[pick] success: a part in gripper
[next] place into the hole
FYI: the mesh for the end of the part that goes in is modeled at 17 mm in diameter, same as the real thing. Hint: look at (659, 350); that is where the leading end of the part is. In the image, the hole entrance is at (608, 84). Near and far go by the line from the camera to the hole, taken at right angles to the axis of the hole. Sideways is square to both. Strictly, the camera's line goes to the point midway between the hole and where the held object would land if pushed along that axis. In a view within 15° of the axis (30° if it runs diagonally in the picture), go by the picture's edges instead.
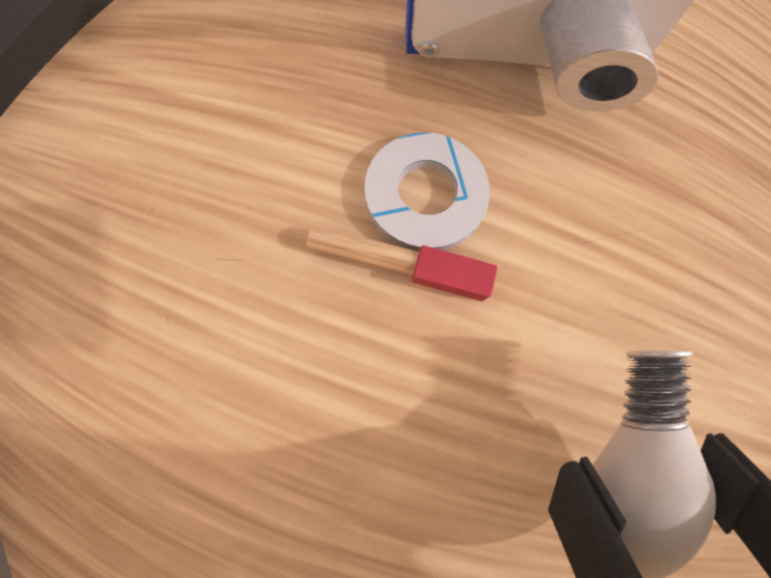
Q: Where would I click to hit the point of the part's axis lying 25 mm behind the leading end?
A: (651, 457)
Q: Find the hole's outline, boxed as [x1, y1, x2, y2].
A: [578, 65, 637, 100]
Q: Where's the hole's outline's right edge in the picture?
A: (637, 77)
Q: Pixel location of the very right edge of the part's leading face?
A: (691, 350)
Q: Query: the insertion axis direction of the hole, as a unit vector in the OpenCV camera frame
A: [-0.01, -0.99, 0.16]
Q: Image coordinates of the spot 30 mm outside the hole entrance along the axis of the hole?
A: (632, 181)
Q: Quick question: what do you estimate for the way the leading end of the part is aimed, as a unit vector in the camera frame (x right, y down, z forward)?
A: [0.04, -0.99, 0.12]
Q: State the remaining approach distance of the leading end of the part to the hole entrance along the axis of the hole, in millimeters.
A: 72.0 mm
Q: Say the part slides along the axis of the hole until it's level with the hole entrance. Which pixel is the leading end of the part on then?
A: (613, 78)
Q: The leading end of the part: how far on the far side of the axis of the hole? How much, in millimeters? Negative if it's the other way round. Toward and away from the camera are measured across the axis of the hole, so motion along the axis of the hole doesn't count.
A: -2.2
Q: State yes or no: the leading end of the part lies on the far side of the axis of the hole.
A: No
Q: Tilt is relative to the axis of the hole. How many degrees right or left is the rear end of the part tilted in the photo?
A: 4° left.
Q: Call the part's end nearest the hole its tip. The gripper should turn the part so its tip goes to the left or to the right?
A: So the tip goes to the left.
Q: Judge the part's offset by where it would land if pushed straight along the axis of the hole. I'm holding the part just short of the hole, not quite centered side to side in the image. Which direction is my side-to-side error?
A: Rightward.
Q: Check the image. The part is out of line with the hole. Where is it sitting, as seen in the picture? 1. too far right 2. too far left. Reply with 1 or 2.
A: 1
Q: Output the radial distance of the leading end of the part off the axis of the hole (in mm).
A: 2.9 mm
